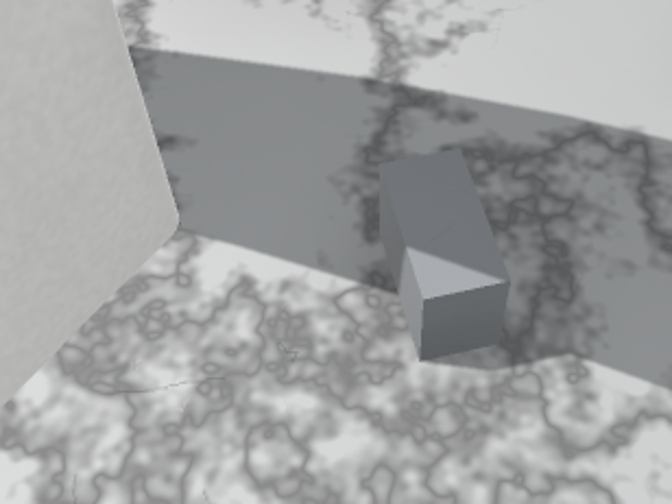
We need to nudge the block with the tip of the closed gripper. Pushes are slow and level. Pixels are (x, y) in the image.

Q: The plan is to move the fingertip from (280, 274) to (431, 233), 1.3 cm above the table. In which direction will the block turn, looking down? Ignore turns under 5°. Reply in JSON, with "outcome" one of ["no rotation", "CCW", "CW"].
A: {"outcome": "CW"}
